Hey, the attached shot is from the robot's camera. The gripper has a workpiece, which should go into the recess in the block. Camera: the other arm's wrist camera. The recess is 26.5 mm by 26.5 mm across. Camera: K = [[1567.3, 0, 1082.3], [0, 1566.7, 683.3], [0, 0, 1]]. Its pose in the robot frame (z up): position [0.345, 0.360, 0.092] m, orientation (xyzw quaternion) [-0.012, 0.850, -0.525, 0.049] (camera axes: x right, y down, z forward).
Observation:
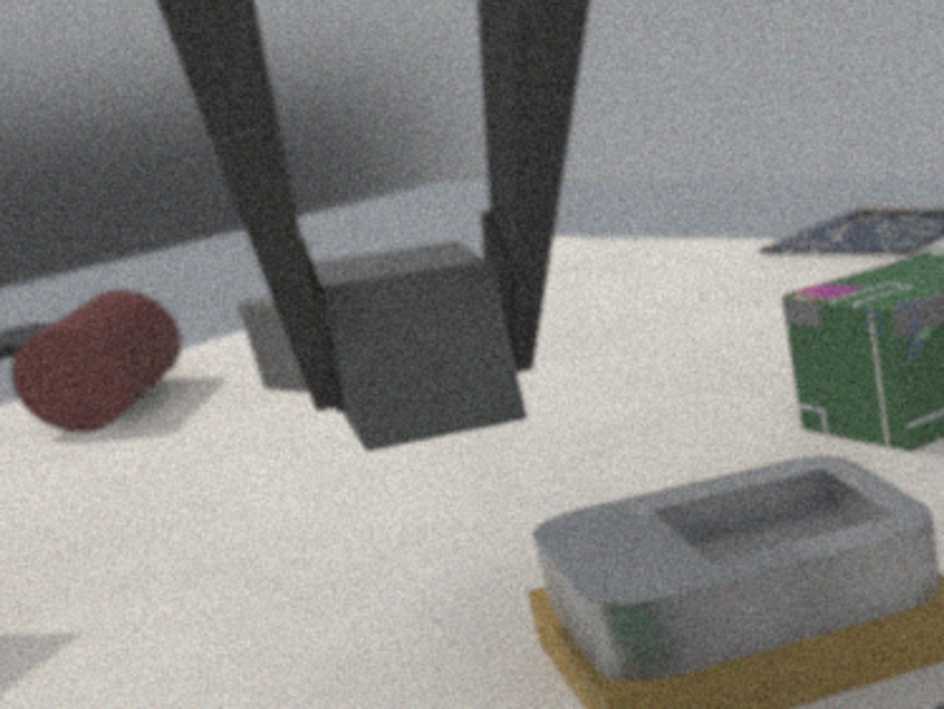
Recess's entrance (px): (771, 512)
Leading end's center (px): (434, 419)
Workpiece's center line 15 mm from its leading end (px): (405, 309)
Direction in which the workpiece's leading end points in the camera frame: [0.07, 0.89, 0.44]
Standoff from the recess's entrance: 16.3 mm
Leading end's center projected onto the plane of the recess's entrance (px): (464, 531)
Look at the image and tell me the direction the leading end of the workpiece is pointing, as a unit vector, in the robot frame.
[0.00, 0.00, -1.00]
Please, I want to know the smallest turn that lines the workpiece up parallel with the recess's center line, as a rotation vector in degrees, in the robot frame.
[0, 0, 0]
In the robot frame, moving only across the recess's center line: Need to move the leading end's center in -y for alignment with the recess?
Yes
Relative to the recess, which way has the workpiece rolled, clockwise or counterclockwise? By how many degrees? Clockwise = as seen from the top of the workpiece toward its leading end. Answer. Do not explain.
0 degrees
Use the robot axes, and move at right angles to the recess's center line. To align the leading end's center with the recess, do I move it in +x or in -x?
-x
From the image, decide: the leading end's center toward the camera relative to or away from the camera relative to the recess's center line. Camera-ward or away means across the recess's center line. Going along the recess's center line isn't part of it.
Away
